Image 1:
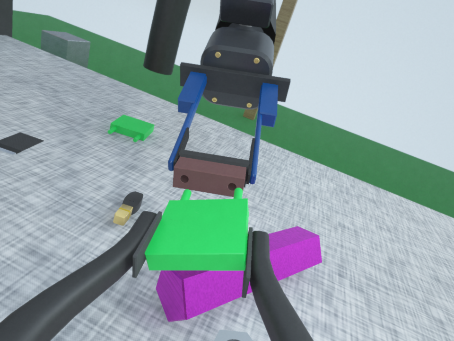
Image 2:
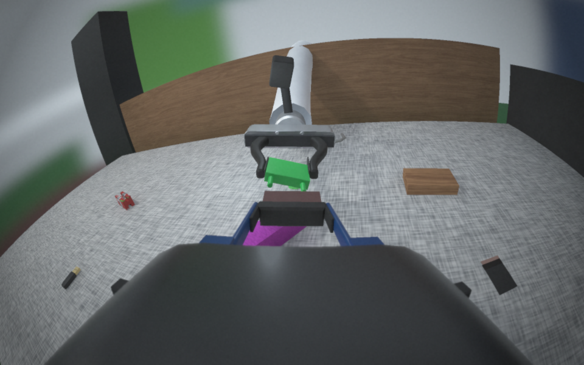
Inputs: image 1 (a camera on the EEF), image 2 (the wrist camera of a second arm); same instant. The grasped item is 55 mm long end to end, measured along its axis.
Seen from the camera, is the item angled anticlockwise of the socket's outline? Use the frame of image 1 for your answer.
Yes
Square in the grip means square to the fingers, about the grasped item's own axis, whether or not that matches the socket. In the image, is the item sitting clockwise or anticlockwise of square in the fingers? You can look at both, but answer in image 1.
anticlockwise
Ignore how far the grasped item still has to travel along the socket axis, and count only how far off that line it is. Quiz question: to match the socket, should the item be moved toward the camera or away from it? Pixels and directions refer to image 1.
Away from it
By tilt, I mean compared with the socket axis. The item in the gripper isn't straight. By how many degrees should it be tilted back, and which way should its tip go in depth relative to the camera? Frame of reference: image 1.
2°, tip away from the camera
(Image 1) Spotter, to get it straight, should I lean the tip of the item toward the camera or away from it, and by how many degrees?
Away from the camera, 2°
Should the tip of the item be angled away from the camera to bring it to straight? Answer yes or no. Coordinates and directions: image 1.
yes
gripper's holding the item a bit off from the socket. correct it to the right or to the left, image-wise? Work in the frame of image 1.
to the left
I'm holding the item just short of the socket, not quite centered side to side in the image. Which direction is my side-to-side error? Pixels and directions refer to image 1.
Rightward.
